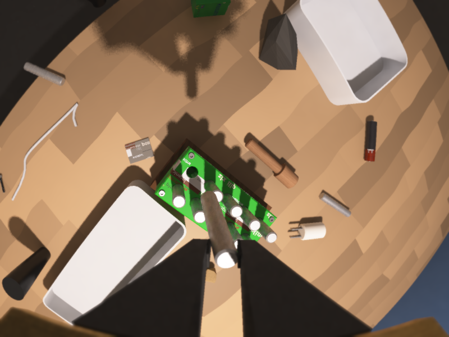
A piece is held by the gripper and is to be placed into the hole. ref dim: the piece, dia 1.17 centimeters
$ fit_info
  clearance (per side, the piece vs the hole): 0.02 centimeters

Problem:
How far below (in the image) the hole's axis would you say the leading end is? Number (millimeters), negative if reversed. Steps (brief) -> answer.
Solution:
Leading end at (208, 197), hole at (192, 172)
Gap along the axis ≈ 76.1 mm
Pushed straight in, it lands at (198, 177)
Its miss has a component of 5.9 px down in the image
Scale that way ≈ 0.98 px/mm
Offset = 5.9 / 0.98 = 6.0 mm
So: 6.0
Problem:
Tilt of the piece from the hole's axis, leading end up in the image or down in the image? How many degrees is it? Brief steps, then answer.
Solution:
Leading end at (208, 197)
50 mm back along its center line: (220, 236)
If it were straight, that would be at (221, 222)
The difference has a component of 14.0 px down in the image
At about 1.74 px/mm, that's 14.0 / 1.74 = 8.0 mm
Its rear end leans asin(8.0 / 50) = 9° that way, so its leading end points up in the image
So: 9° up
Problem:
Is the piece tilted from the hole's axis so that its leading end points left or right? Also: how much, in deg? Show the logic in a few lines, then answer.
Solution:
Leading end at (208, 197)
50 mm back along its center line: (220, 236)
If it were straight, that would be at (221, 222)
The difference has a component of 1.5 px left
At about 1.87 px/mm, that's 1.5 / 1.87 = 0.8 mm
Its rear end leans asin(0.8 / 50) = 1° that way, so its leading end points right
So: 1° right
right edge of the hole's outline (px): (198, 172)
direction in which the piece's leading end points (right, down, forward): [-0.18, -0.31, 0.93]
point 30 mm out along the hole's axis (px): (194, 177)
